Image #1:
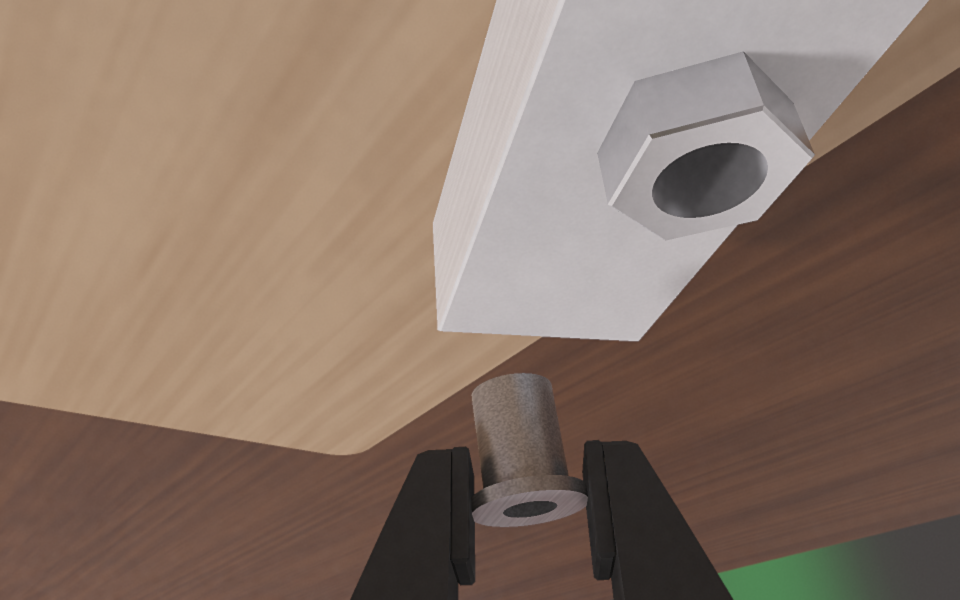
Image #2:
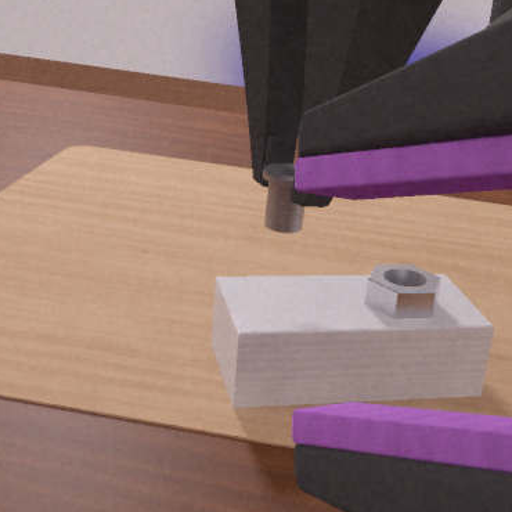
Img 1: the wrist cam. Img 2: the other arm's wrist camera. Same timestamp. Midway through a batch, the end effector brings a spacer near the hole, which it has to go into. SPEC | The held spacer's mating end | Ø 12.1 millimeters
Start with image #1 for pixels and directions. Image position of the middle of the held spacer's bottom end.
(511, 391)

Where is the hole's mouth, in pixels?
(709, 182)

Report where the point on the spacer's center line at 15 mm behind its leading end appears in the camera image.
(527, 489)

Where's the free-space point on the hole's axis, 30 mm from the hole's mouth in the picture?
(779, 412)

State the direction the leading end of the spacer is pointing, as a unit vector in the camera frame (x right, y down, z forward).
[-0.12, -0.84, 0.53]

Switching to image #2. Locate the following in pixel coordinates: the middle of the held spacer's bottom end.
(283, 225)

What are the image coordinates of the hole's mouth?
(405, 277)

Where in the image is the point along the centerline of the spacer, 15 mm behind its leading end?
(288, 180)

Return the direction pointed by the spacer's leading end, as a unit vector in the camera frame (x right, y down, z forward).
[-0.12, 0.89, 0.44]

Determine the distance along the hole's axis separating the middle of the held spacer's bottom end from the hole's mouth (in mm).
11 mm

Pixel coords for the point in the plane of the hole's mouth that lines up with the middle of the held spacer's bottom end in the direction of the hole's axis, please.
(279, 258)

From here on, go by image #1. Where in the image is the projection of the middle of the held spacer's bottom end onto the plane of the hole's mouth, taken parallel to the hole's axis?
(505, 325)

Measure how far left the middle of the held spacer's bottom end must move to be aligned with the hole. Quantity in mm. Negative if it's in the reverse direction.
-31

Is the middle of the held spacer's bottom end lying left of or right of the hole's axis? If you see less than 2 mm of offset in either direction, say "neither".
Left

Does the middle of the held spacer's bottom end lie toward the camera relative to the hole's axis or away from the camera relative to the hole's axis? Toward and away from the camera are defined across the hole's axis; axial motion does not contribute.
Away

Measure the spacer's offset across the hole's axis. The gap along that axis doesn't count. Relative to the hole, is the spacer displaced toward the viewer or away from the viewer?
Away from the viewer

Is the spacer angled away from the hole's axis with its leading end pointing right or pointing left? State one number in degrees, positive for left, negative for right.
3

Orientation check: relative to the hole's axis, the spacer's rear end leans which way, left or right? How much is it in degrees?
Right, 3°

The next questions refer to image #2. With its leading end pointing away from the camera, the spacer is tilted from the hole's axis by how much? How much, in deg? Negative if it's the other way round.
2

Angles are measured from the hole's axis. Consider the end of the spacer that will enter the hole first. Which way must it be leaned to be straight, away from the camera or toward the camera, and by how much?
Toward the camera, 2°

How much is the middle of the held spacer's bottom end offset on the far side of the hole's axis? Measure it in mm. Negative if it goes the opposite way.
3

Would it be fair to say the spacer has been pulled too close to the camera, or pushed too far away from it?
pushed
